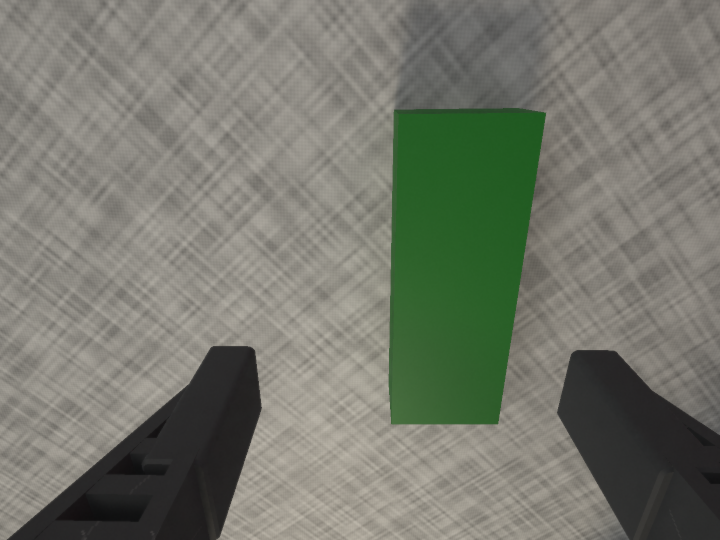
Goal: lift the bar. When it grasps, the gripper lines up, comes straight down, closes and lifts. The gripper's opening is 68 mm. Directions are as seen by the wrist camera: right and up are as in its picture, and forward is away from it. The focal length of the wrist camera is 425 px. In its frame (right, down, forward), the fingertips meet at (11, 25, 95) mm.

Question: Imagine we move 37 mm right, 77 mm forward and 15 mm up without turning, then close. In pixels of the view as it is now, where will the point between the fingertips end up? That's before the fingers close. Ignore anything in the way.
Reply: (478, 294)

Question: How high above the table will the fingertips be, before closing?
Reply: 8 mm

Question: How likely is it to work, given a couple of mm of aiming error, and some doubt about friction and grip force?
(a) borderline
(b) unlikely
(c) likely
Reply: a

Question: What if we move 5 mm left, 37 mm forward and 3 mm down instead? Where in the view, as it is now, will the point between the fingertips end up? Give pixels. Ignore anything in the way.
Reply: (379, 359)

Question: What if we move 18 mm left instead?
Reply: (331, 381)

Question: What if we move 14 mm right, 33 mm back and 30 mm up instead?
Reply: (533, 234)

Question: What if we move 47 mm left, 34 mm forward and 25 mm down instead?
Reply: (241, 435)
